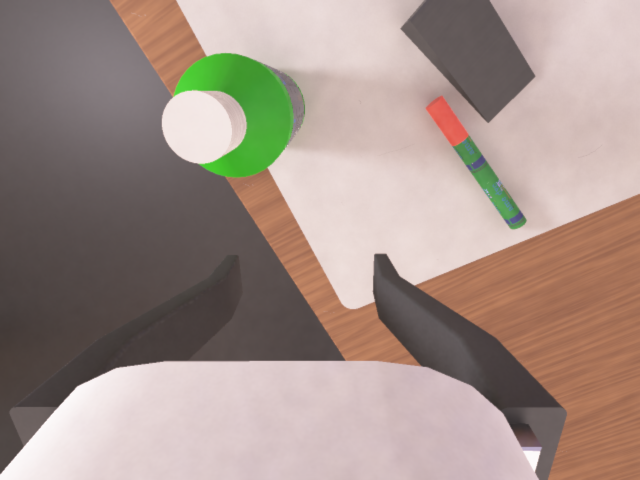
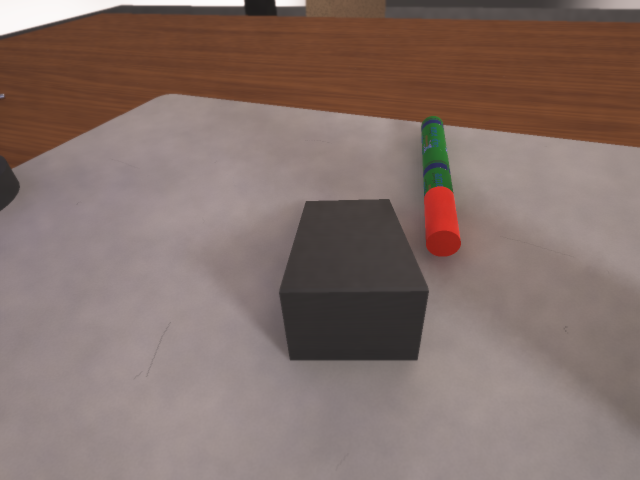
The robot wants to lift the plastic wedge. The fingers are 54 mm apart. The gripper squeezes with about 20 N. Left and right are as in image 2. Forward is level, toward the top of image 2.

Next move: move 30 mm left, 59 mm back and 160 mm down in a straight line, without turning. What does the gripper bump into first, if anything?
The bottle
